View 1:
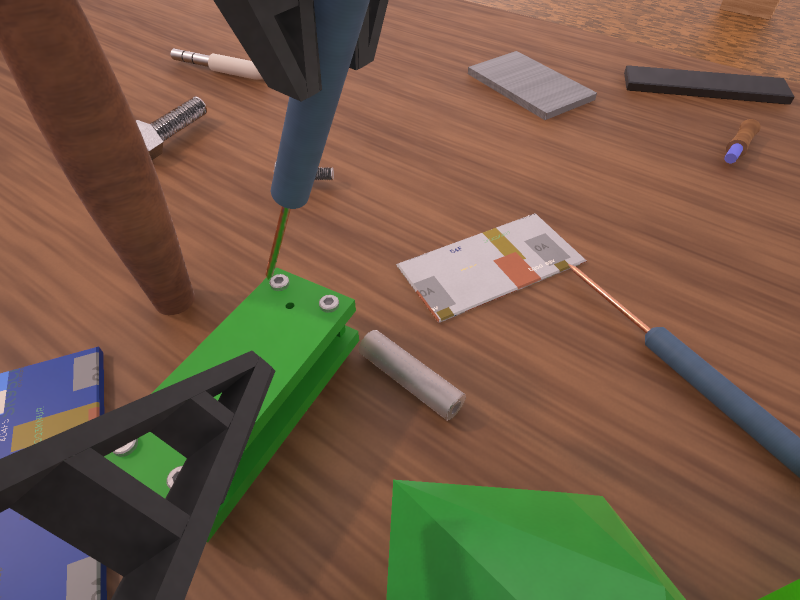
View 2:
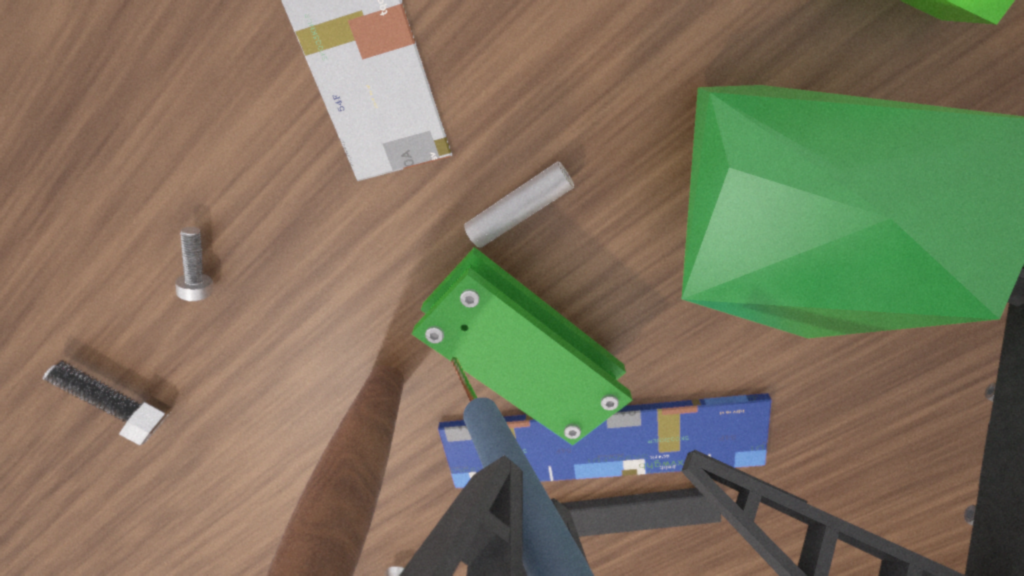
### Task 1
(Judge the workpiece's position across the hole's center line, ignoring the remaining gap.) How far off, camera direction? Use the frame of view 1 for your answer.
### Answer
3 mm too far from the camera.
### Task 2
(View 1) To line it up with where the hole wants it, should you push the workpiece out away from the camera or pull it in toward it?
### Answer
Pull in
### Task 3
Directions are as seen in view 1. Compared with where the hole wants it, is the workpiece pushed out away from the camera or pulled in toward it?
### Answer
Pushed out
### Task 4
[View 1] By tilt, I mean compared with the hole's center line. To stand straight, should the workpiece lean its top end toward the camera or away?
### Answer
away
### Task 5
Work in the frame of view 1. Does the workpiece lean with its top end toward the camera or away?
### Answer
toward
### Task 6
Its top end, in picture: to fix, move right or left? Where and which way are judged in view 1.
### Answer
left
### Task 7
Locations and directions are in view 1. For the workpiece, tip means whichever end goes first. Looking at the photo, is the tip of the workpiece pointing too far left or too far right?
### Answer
It's pointing too far left.
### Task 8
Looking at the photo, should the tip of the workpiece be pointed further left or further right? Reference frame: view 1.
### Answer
It should be pointed further right.
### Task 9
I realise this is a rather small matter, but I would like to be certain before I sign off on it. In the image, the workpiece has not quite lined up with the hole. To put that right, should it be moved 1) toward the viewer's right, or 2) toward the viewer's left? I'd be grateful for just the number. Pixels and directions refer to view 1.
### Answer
1
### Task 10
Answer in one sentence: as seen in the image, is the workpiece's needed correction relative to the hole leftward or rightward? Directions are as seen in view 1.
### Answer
Its needed correction is rightward.
